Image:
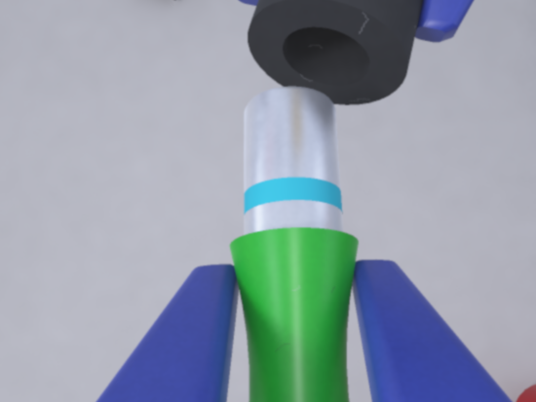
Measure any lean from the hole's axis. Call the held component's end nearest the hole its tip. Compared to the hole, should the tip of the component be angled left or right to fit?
Right.
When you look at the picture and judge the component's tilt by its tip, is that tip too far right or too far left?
The tip is too far left.
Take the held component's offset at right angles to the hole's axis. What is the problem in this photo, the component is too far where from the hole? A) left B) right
A
